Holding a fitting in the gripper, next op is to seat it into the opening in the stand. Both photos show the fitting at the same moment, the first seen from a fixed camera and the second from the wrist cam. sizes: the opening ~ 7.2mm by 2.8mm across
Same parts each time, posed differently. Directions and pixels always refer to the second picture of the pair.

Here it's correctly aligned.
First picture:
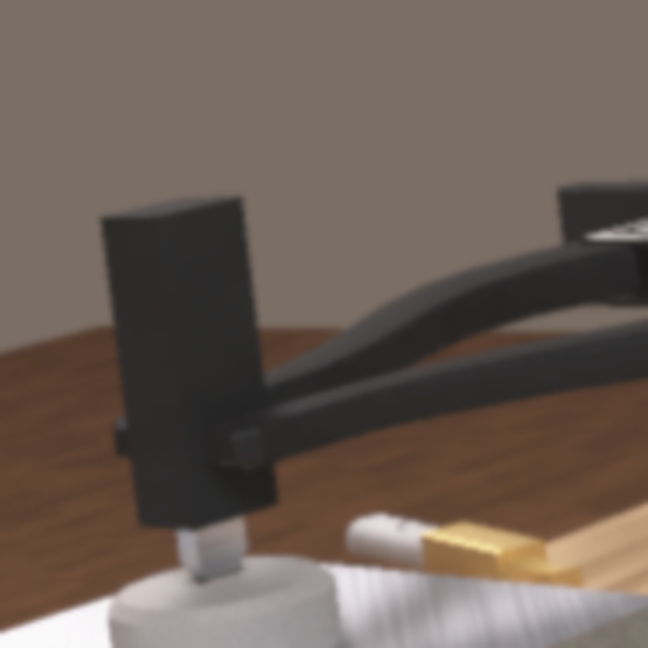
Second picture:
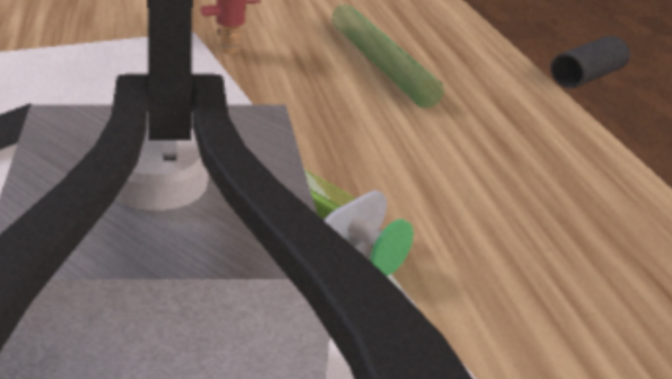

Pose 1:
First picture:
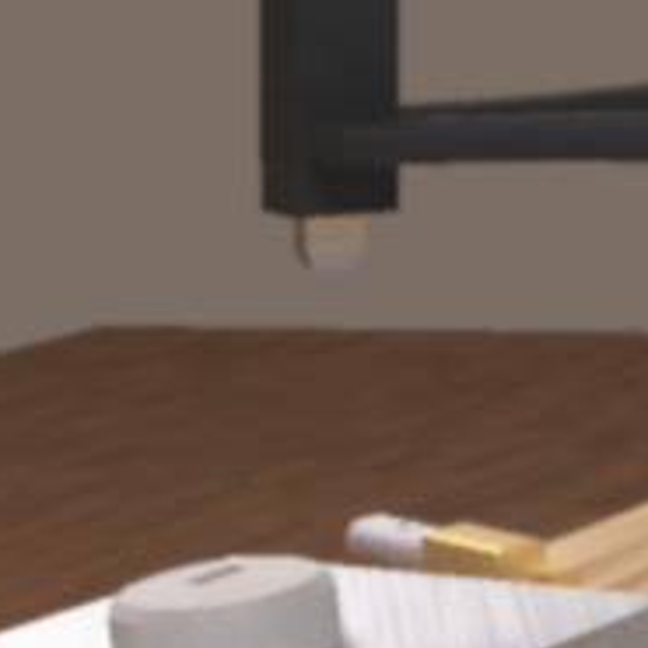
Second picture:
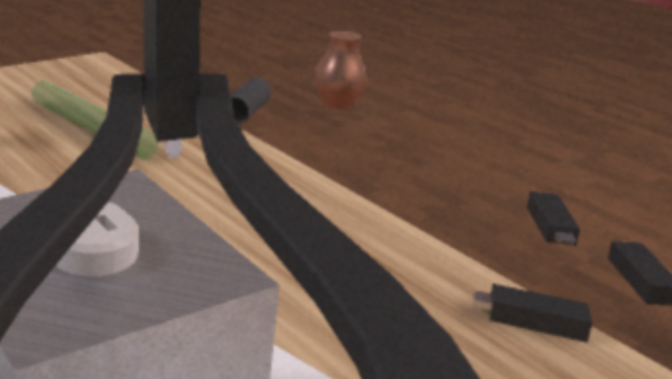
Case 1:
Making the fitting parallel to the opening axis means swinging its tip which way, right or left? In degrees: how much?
3 degrees left

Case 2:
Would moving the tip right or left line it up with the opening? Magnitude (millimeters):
13.2 mm left

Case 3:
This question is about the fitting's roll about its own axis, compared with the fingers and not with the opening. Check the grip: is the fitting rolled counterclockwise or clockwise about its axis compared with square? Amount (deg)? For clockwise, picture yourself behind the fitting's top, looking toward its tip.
13 degrees counterclockwise

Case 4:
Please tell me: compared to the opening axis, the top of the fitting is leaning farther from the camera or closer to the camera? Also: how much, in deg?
6 degrees closer

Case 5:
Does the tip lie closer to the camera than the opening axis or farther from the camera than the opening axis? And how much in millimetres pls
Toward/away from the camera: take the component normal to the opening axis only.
19.6 mm closer

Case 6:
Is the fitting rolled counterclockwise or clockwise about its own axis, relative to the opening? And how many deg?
18 degrees clockwise

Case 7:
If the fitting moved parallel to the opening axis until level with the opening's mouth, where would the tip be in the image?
[164, 271]

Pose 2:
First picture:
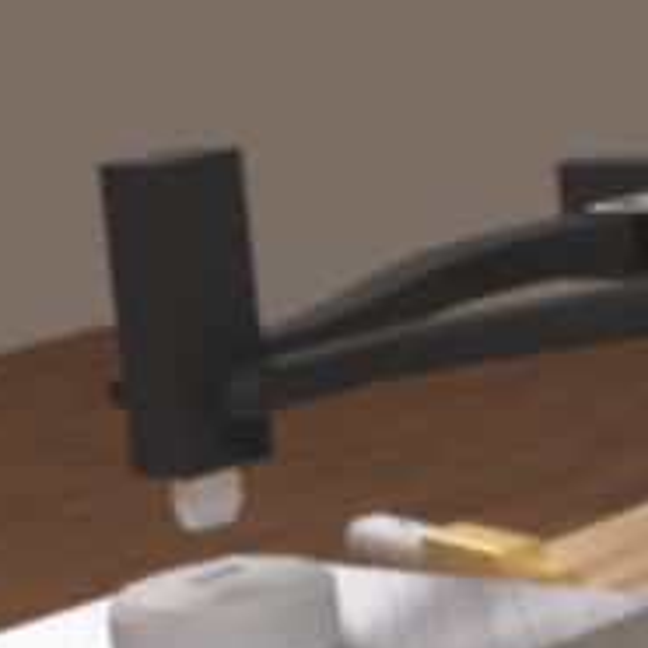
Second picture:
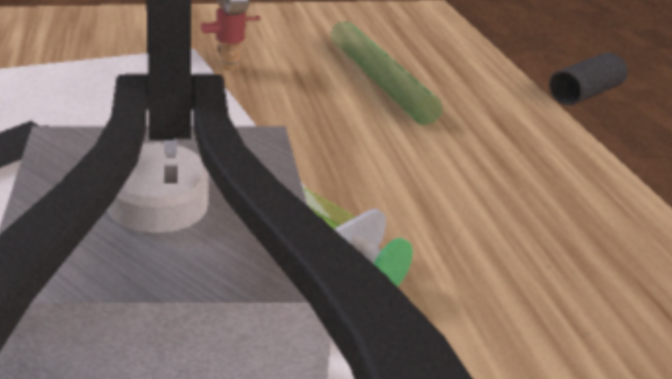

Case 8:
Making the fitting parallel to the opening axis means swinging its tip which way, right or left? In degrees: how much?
1 degree left

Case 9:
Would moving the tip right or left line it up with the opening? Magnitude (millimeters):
0.0 mm

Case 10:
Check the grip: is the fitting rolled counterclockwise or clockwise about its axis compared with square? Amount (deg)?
0 degrees

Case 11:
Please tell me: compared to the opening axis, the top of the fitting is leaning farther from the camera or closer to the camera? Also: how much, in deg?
0 degrees

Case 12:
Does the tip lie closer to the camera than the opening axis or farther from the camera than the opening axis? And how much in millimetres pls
0.0 mm

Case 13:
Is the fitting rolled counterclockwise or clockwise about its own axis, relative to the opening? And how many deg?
0 degrees

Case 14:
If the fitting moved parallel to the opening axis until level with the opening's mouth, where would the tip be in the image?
[170, 174]

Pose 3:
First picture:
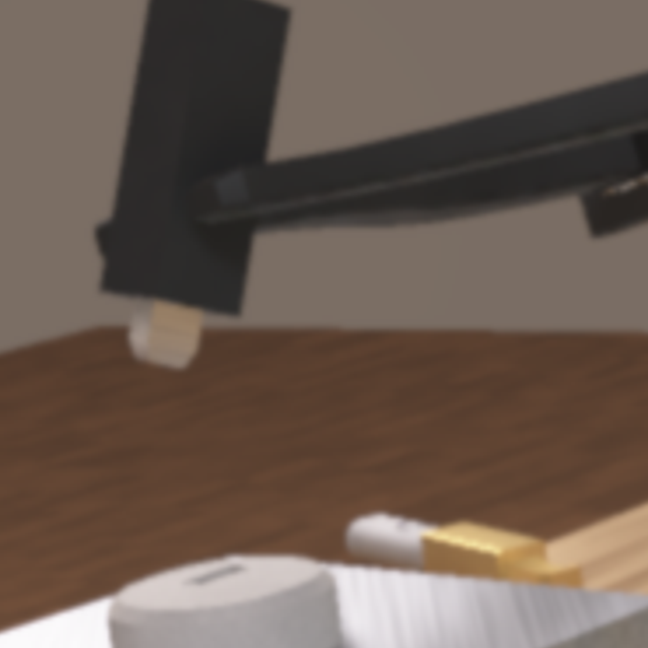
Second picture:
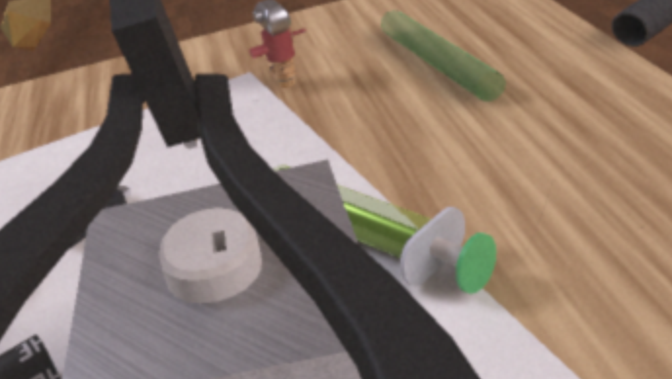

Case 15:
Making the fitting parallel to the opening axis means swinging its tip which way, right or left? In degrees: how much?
6 degrees left

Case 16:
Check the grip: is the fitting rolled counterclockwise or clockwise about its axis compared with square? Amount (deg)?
5 degrees counterclockwise

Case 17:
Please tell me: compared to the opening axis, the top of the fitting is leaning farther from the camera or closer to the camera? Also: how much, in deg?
19 degrees closer

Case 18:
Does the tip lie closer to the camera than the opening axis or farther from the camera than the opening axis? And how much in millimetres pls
4.3 mm farther

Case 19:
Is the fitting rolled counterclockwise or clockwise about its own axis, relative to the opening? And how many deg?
0 degrees

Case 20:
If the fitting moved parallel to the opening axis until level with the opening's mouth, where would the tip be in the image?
[217, 229]

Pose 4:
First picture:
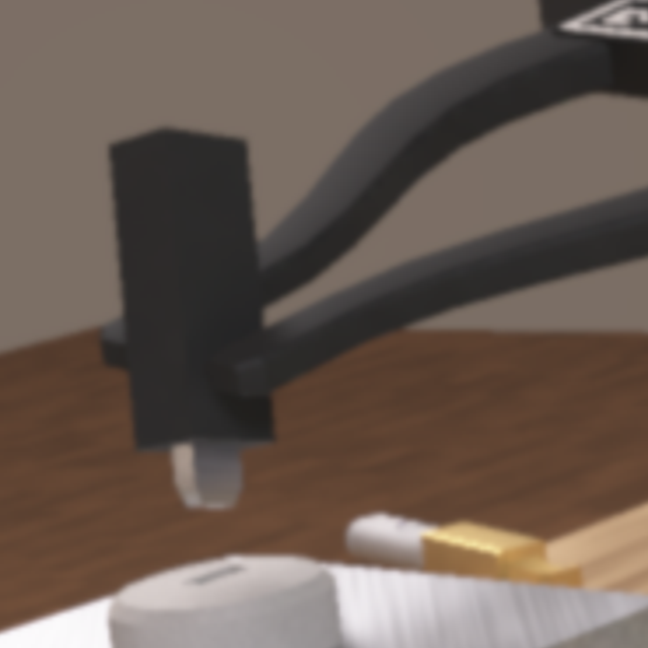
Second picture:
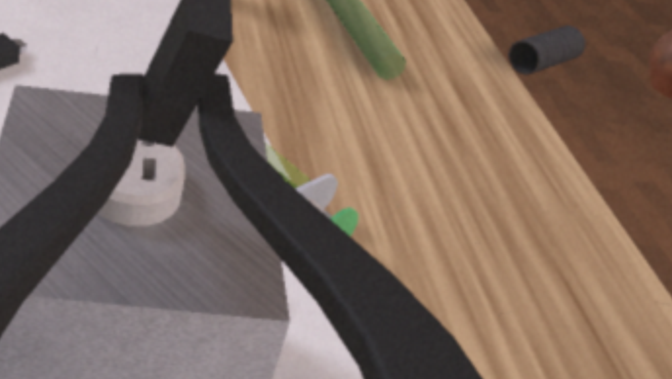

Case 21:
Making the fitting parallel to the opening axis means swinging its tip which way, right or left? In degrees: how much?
12 degrees right

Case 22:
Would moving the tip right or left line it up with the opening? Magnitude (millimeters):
1.9 mm right

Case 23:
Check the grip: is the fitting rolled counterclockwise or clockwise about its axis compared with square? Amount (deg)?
1 degree clockwise

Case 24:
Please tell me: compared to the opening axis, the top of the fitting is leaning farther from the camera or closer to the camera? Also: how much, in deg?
13 degrees closer

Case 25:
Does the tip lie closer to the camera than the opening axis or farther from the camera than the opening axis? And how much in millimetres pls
1.1 mm farther

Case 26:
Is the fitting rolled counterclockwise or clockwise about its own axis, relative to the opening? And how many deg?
3 degrees counterclockwise

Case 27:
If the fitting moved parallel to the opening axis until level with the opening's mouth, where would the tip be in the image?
[141, 164]

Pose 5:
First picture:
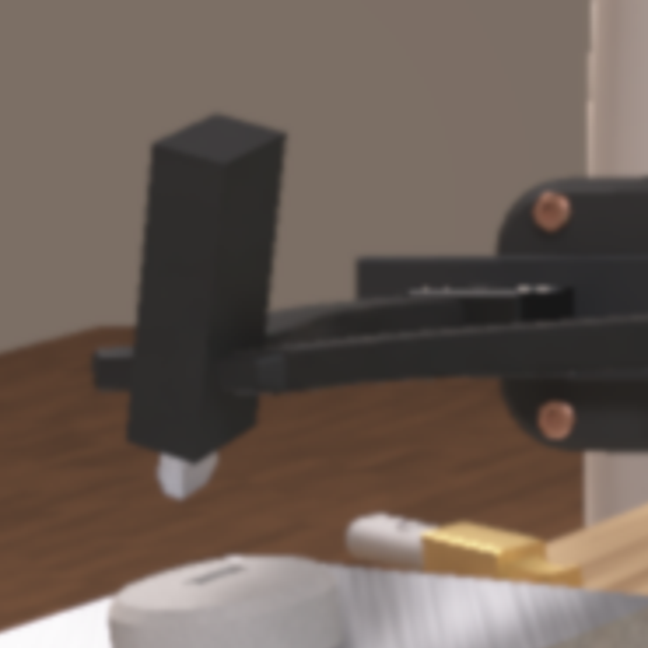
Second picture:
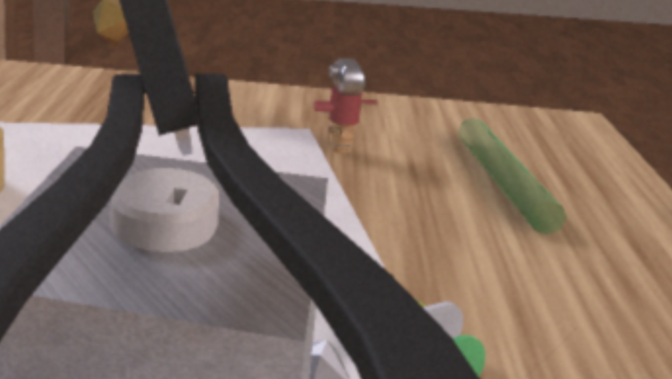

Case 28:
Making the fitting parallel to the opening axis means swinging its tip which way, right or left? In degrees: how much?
18 degrees left

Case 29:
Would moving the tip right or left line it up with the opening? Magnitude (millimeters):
1.7 mm left

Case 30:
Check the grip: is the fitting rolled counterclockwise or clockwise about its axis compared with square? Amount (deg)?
1 degree clockwise

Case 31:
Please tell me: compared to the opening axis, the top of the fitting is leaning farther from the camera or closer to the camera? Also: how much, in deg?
6 degrees farther

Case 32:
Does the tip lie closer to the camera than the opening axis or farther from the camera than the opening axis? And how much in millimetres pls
0.9 mm farther

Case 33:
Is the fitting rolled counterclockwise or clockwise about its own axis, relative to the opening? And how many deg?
14 degrees counterclockwise

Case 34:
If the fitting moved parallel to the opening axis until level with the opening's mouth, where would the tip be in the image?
[185, 194]
